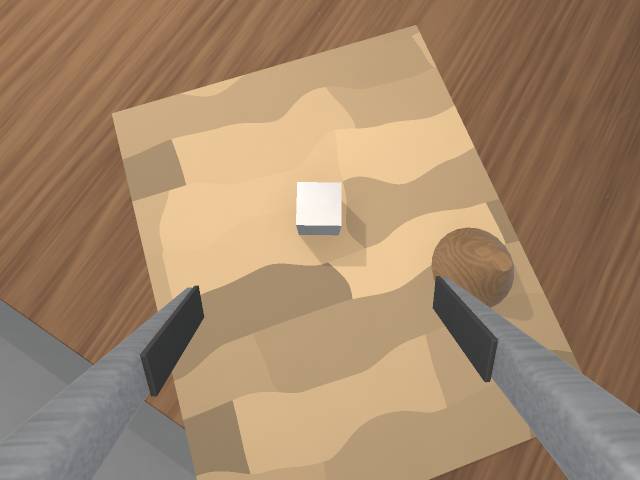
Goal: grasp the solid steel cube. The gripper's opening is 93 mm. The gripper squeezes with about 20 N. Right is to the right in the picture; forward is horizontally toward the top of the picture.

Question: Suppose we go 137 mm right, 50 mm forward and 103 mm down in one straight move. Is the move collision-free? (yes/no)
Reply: yes
